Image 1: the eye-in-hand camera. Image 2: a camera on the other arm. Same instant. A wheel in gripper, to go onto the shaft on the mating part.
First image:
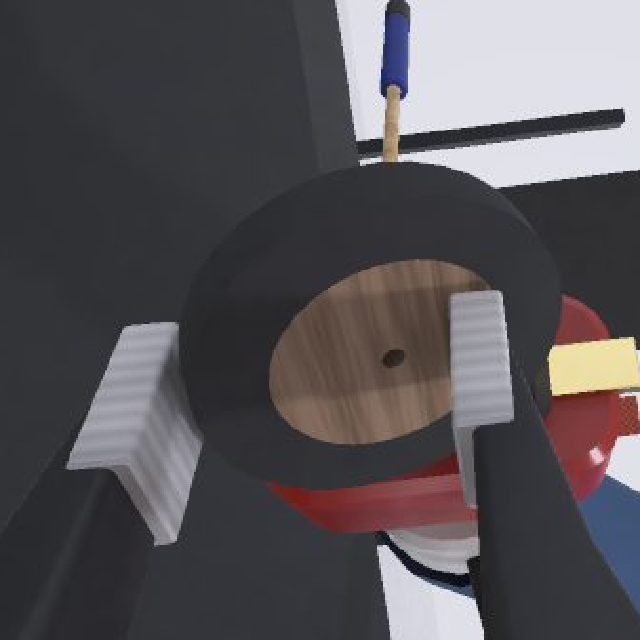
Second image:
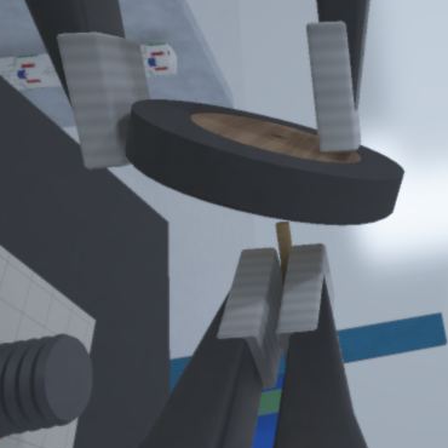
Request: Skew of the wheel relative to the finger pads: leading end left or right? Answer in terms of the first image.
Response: left

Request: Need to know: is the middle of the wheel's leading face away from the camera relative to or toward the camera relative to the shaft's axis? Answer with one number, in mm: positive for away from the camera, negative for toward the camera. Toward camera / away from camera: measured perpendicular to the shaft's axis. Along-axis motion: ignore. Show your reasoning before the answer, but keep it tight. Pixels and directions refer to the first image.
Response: The first image: leading end at [374, 318], shaft at [383, 275]
The second image: leading end at [271, 179], shaft at [282, 223]
Let g be the gap along the axis, d the offset away from the first image's camera, and s the offset to the right in the first image
s ≈ -1.1 mm
In the first image it looks 6.6 mm out along the axis: 0.64 g + 0.77 d = 6.6
In the second image it looks 9.8 mm out along the axis: 0.97 g - 0.22 d - 0.1 s = 9.8
Solving: g = 10.0 mm, d = 0.2 mm
=> 0.2

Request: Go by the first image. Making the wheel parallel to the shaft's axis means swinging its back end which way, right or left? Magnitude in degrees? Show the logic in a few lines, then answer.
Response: Leading end at [374, 318]
10 mm back along its center line: [394, 360]
If it were straight, that would be at [371, 365]
The difference has a component of 23.4 px right
At about 7.07 px/mm, that's 23.4 / 7.07 = 3.3 mm
Its back end leans asin(3.3 / 10) = 19° that way, so its leading end points left
=> 19° left
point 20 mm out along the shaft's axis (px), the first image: [378, 364]
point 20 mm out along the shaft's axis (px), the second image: [269, 132]
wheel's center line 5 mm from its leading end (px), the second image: [276, 157]
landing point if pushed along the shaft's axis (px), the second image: [277, 223]
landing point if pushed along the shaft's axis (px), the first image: [376, 276]

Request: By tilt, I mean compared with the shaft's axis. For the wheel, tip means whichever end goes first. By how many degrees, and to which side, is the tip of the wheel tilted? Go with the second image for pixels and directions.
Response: 19° to the left
